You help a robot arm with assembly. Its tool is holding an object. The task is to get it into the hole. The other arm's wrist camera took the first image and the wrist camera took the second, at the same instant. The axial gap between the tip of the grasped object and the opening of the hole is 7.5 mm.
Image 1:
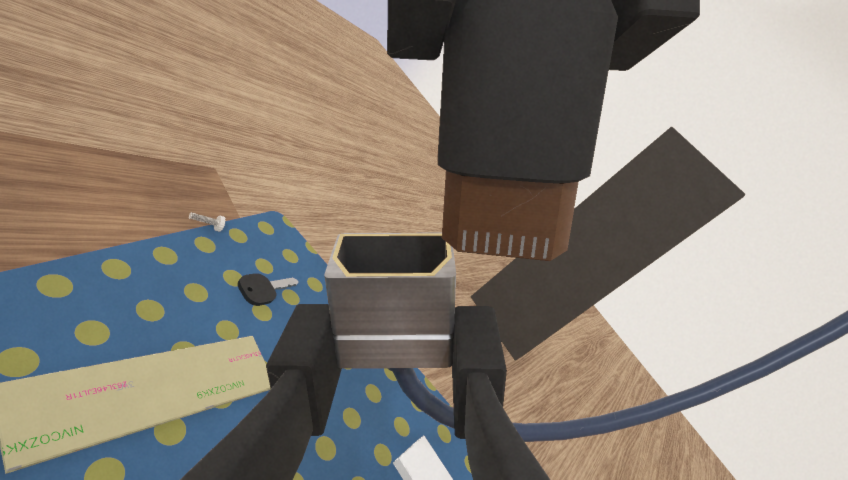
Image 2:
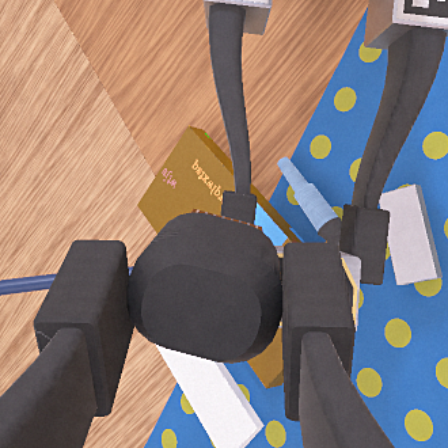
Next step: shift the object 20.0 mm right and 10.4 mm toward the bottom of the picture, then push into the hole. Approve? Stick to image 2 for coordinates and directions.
Not yet. Swing the object's back end 4° right and 10° toward the top of the picture, pivoting on its tip. Twist it 10° counterclockwise, as seen from its back end. Then make that move, and guide it straight in.
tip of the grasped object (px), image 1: [503, 242]
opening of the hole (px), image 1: [392, 253]
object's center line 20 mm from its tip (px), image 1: [515, 129]
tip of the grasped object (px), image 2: [219, 248]
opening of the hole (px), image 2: [305, 291]
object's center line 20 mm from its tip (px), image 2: [212, 272]
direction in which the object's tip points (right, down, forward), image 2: [0.04, -0.09, 1.00]
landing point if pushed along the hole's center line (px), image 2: [219, 246]
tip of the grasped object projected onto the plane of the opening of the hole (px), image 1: [499, 276]
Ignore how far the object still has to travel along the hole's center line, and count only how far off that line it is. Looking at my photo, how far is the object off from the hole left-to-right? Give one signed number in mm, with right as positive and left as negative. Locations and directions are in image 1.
+21.2 mm
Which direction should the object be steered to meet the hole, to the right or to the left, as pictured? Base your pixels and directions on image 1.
It should be steered to the left.
